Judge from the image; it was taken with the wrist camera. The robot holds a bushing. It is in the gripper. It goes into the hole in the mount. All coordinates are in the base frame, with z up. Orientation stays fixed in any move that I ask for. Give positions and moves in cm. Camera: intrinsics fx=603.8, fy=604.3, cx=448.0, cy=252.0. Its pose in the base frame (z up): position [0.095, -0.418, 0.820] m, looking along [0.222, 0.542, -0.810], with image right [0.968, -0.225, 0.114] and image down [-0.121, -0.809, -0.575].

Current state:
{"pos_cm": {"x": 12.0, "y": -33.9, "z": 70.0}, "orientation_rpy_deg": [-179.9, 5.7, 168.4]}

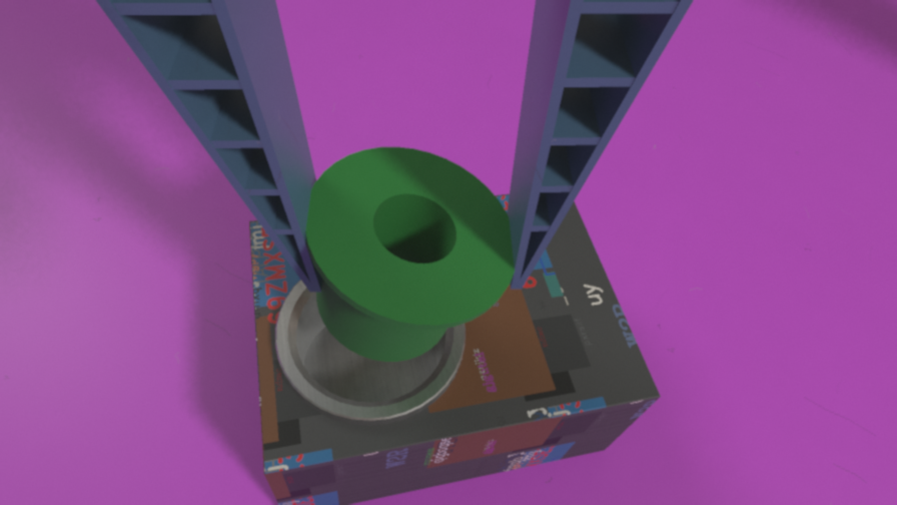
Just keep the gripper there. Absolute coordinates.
{"x": 12.0, "y": -33.9, "z": 70.0}
